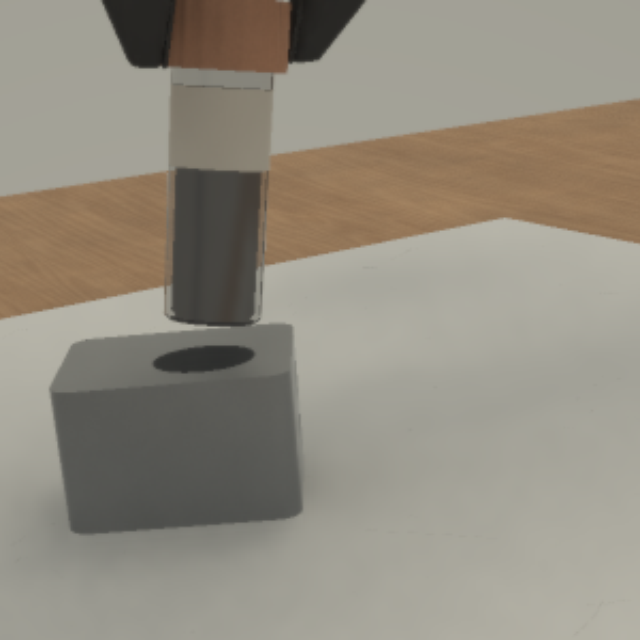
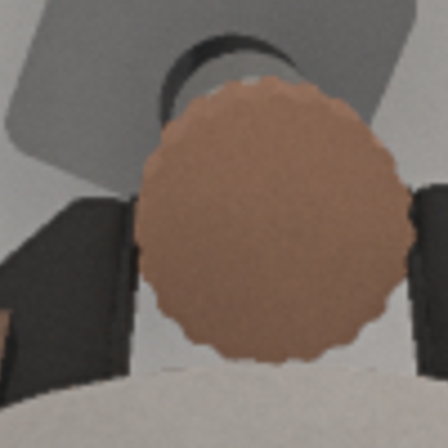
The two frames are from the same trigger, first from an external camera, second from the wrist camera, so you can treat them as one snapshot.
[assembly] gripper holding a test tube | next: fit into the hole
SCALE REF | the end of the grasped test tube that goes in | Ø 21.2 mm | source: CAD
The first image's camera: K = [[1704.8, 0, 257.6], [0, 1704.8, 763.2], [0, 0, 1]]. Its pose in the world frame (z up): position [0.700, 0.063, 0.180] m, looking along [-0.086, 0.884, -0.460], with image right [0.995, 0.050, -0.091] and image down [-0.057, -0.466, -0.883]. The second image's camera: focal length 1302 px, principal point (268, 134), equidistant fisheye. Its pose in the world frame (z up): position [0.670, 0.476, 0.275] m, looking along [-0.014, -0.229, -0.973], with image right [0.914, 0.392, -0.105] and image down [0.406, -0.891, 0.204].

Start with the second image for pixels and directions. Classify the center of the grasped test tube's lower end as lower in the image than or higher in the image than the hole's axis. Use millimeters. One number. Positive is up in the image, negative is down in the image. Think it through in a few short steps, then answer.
Tip at (245, 125), hole at (234, 110)
Gap along the axis ≈ 8.1 mm
Pushed straight in, it lands at (252, 114)
Its miss has a component of 3.9 px down in the image
Scale that way ≈ 6.66 px/mm
Offset = 3.9 / 6.66 = 0.6 mm
Answer: -0.6
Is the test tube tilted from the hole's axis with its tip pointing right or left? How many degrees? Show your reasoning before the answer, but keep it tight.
Tip at (245, 125)
50 mm back along its center line: (266, 202)
If it were straight, that would be at (186, 219)
The difference has a component of 79.0 px right
At about 9.53 px/mm, that's 79.0 / 9.53 = 8.3 mm
Its back end leans asin(8.3 / 50) = 10° that way, so its tip points left
Answer: Left, 10 degrees
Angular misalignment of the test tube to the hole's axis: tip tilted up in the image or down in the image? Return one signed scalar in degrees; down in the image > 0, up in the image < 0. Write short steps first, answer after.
Tip at (245, 125)
50 mm back along its center line: (266, 202)
If it were straight, that would be at (186, 219)
The difference has a component of 17.4 px up in the image
At about 9.28 px/mm, that's 17.4 / 9.28 = 1.9 mm
Its back end leans asin(1.9 / 50) = 2° that way, so its tip points down in the image
Answer: +2
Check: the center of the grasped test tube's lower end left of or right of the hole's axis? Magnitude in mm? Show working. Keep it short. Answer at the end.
Tip at (245, 125), hole at (234, 110)
Gap along the axis ≈ 8.1 mm
Pushed straight in, it lands at (252, 114)
Its miss has a component of 17.9 px right
Scale that way ≈ 6.73 px/mm
Offset = 17.9 / 6.73 = 2.7 mm
Answer: Right, 2.7 mm
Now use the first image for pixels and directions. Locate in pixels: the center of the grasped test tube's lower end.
(212, 319)
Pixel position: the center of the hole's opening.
(203, 358)
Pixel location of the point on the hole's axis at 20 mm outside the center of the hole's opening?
(193, 265)
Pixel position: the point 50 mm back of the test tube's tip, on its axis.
(222, 70)
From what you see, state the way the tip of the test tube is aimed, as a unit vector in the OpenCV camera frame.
[-0.05, 0.92, 0.38]
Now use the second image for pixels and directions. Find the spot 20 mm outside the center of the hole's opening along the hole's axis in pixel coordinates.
(214, 138)
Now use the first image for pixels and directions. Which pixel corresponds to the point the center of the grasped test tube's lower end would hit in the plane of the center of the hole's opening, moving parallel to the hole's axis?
(216, 357)
